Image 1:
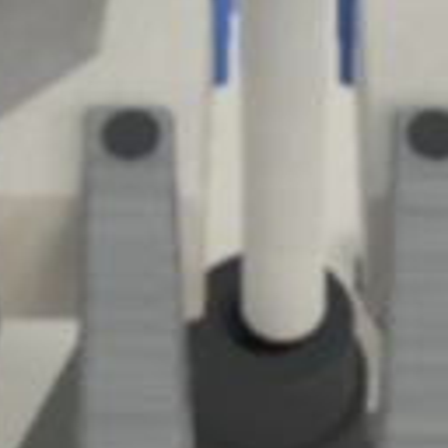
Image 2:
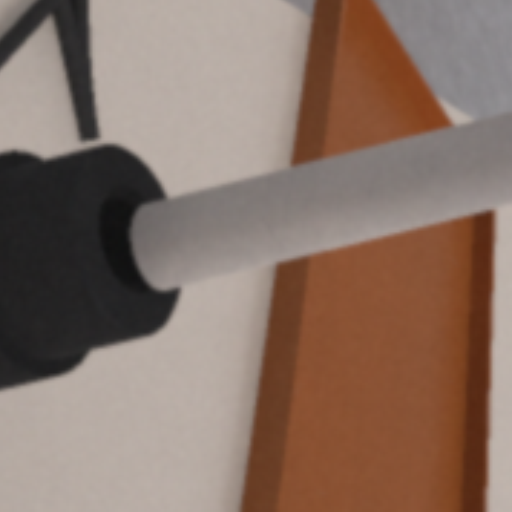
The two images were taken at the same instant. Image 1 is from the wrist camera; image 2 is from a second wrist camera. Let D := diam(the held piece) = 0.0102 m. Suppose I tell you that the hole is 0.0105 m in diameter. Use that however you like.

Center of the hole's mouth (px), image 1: (267, 316)
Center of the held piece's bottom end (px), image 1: (283, 306)
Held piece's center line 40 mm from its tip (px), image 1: (283, 75)
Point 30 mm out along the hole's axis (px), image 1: (266, 149)
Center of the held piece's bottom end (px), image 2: (156, 246)
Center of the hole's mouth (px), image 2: (131, 238)
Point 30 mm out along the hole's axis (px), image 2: (378, 176)
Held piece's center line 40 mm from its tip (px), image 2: (486, 164)
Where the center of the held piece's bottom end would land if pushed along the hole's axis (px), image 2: (140, 251)
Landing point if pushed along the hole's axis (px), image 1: (283, 316)
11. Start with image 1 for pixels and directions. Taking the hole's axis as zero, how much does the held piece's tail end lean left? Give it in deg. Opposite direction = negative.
0
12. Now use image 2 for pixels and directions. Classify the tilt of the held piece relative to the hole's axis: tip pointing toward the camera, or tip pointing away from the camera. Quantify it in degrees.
0 degrees
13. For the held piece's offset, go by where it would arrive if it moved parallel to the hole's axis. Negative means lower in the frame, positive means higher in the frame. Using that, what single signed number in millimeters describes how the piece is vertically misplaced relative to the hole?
-2 mm
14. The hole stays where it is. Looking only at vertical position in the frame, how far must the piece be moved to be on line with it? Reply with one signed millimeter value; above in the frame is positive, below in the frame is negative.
+2 mm
